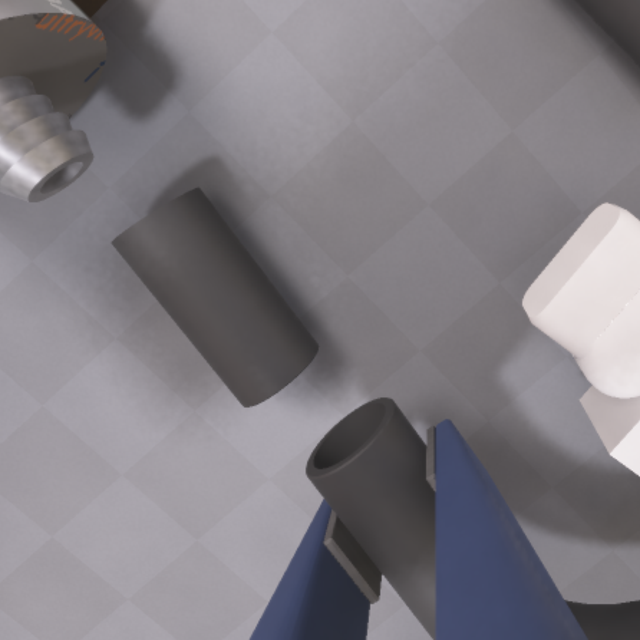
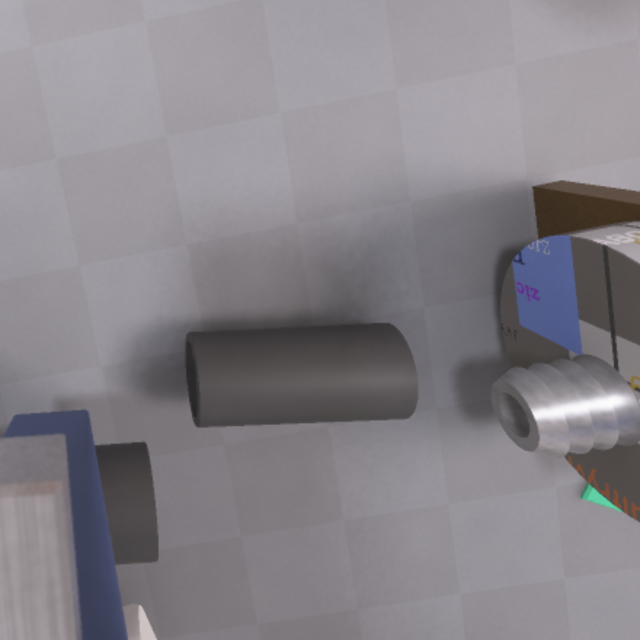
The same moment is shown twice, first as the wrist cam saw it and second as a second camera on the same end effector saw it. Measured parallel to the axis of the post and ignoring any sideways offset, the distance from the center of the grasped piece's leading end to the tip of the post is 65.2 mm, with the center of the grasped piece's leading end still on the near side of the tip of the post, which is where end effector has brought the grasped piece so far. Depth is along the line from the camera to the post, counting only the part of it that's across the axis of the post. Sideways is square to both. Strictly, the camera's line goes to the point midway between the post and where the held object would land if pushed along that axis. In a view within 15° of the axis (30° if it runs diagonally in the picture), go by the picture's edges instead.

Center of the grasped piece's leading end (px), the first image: x=349, y=434
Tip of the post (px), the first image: x=61, y=177
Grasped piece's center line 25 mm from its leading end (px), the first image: x=427, y=538
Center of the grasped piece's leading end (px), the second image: x=151, y=499
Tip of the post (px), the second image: x=513, y=415
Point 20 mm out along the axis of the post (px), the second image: x=398, y=436
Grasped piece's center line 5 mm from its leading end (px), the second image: x=123, y=501
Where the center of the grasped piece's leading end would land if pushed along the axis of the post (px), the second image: x=521, y=432
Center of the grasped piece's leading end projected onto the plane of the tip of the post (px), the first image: x=66, y=168
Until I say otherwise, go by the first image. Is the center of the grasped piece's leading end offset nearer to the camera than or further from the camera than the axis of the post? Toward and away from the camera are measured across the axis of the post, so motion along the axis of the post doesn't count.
Nearer
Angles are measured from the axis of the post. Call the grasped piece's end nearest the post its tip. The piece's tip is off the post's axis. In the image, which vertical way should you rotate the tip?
Down
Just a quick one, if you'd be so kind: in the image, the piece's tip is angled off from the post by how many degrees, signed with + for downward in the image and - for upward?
-9°
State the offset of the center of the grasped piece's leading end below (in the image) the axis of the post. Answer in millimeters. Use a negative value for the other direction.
-1
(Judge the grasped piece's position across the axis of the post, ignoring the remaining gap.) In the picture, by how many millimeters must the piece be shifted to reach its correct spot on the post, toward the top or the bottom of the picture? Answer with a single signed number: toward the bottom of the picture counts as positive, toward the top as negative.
+1 mm
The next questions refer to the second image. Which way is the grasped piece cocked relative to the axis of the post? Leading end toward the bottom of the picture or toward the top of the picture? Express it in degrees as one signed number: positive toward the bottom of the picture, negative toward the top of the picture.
6
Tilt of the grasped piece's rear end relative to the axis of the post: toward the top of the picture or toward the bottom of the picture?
Up
